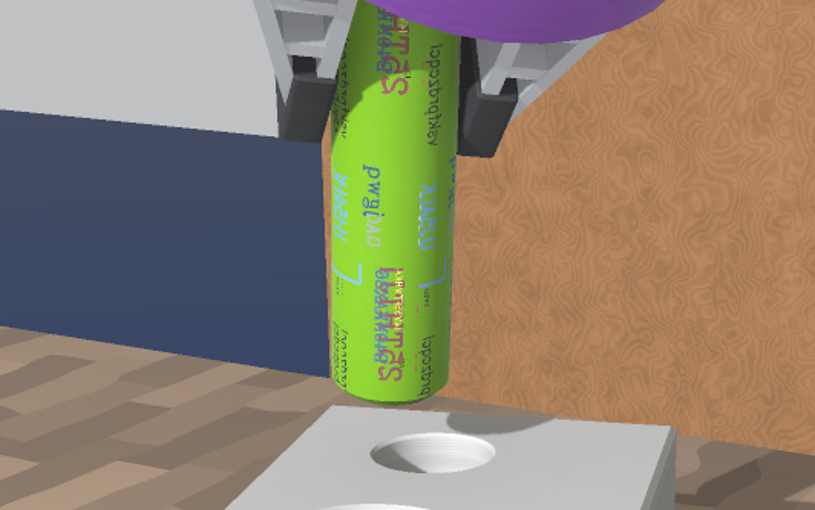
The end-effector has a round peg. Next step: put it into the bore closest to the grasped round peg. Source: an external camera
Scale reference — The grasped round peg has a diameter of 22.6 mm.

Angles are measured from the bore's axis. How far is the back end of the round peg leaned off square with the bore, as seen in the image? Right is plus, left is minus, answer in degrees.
2°
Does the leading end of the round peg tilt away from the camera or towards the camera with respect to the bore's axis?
away
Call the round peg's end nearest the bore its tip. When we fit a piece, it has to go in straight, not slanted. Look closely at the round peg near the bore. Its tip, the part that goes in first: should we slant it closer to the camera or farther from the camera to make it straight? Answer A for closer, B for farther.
A
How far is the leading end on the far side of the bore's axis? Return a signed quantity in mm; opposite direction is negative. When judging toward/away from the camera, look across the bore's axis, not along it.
-2
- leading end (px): [390, 382]
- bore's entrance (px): [433, 452]
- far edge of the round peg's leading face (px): [391, 361]
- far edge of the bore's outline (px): [432, 434]
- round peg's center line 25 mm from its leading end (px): [392, 266]
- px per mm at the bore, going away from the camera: 1.6
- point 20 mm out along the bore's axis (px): [431, 356]
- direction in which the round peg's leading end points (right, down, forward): [-0.10, 0.86, 0.49]
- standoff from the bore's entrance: 15 mm
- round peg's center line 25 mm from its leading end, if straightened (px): [387, 258]
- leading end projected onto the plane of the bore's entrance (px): [392, 455]
